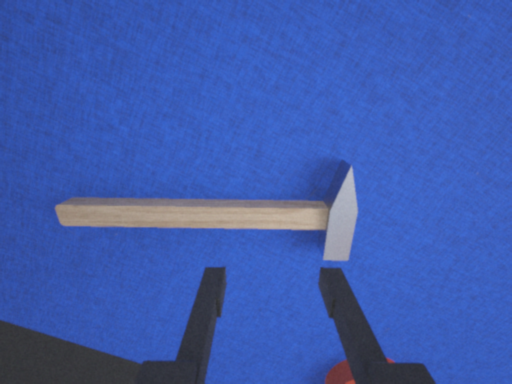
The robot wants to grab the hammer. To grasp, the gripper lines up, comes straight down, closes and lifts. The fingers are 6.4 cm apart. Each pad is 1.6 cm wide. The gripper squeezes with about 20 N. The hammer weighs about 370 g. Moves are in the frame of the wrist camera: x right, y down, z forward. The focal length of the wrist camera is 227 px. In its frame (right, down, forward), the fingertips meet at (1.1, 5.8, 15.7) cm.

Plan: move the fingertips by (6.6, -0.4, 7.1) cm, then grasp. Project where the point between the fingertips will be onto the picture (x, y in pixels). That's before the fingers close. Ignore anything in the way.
(332, 245)

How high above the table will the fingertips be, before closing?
0.8 cm

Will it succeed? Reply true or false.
true
